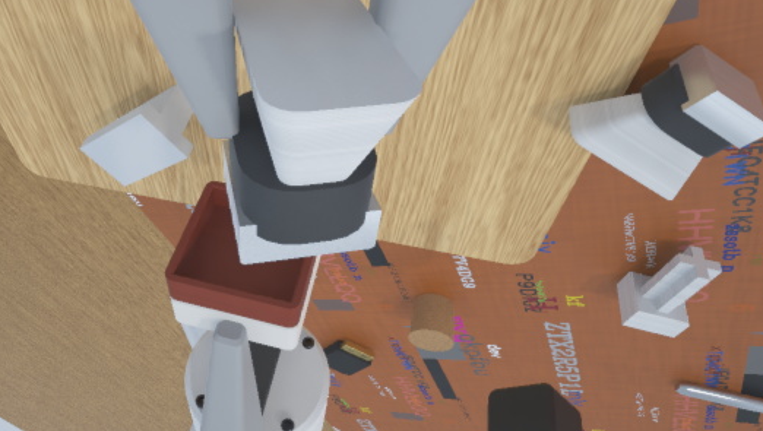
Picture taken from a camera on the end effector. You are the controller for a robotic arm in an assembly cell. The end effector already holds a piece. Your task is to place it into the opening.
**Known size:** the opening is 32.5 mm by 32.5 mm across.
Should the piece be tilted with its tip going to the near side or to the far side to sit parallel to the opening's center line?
far side
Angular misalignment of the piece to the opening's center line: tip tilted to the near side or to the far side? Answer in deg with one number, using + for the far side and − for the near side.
-7
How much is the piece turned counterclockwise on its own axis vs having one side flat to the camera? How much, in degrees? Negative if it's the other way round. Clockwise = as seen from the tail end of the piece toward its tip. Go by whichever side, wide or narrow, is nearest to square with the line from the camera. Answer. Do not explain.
14
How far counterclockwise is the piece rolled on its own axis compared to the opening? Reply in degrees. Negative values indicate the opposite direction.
26
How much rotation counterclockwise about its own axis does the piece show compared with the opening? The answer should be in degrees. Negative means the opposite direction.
26
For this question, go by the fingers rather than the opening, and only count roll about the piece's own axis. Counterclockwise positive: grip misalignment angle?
+9°
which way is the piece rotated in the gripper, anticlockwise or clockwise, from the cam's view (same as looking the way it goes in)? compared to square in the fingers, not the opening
anticlockwise
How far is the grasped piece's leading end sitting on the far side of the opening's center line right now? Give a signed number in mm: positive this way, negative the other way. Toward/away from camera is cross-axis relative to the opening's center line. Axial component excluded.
-12.9
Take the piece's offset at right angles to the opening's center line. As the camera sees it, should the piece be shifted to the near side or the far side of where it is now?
the far side
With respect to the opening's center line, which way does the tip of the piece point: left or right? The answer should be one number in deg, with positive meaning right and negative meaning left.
-1
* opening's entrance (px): (248, 238)
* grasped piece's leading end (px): (294, 212)
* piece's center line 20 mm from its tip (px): (298, 142)
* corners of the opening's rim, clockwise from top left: (213, 186), (317, 207), (291, 300), (173, 272)
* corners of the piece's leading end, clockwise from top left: (227, 181), (335, 169), (369, 248), (243, 264)
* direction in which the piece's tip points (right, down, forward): [0.00, 0.76, 0.65]
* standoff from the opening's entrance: 26.8 mm
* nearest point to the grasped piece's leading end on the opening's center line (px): (245, 172)
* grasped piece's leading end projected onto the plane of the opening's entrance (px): (291, 277)
